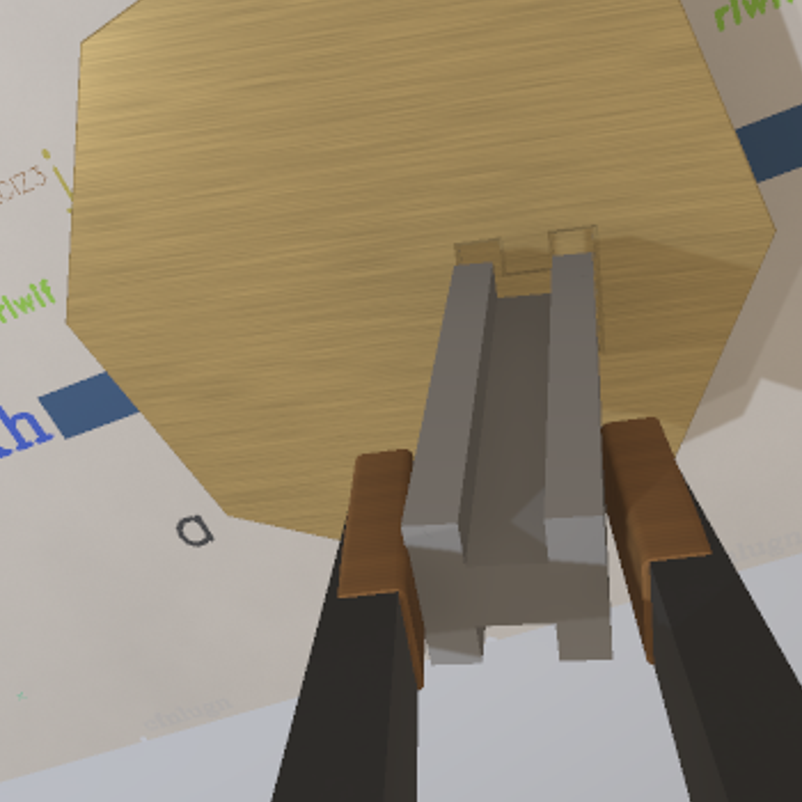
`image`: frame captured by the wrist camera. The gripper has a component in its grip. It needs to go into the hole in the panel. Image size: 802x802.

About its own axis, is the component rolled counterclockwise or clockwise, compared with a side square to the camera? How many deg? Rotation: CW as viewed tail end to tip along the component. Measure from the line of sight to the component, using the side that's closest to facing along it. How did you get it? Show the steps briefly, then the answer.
Across its tip, its midline runs from (463, 326) to (596, 315)
Square to the camera, that would run from (462, 317) to (595, 324)
So it's rolled about 9° counterclockwise
Answer: 9° counterclockwise
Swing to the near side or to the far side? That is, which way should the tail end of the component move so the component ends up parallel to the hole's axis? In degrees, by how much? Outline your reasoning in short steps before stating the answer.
Tip at (528, 321)
50 mm back along its center line: (518, 475)
If it were straight, that would be at (545, 451)
The difference has a component of 21.6 px to the far side
At about 5.64 px/mm, that's 21.6 / 5.64 = 3.8 mm
Its tail end leans asin(3.8 / 50) = 4° that way, so its tip points to the near side
Answer: 4° to the near side
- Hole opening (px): (531, 302)
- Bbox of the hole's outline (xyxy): [461, 233, 599, 365]
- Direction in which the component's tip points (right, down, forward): [0.10, -0.62, 0.78]
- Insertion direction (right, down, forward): [0.02, -0.55, 0.83]
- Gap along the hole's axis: 10.1 mm
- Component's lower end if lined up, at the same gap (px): (534, 321)
